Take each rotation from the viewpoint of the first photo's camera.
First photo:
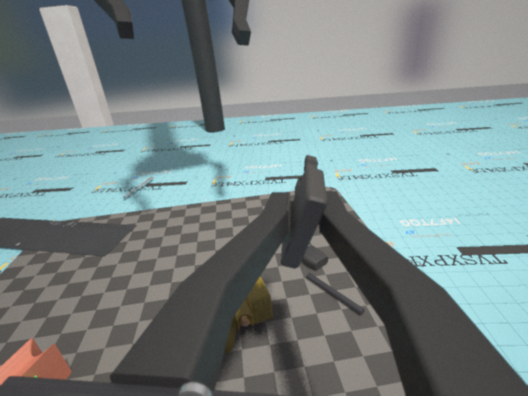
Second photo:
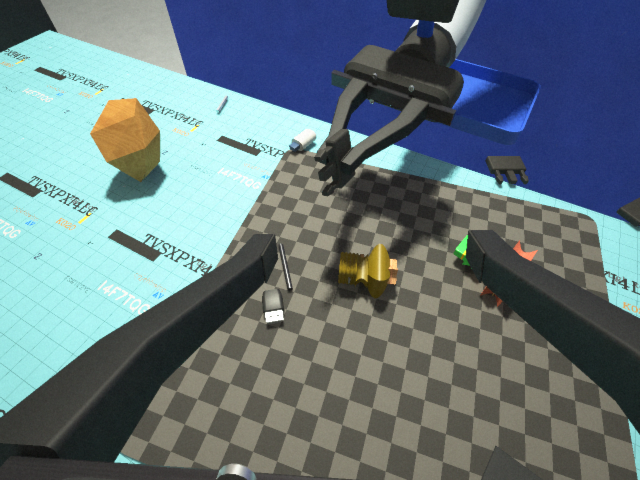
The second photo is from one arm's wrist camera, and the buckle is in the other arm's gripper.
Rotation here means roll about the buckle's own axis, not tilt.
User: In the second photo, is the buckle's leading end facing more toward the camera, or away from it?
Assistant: Toward
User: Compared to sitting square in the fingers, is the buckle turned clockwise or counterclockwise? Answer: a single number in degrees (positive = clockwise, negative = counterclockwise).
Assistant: +18
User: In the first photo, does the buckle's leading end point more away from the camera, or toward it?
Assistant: Away
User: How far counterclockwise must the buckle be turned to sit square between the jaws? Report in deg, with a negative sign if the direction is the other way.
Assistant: +18
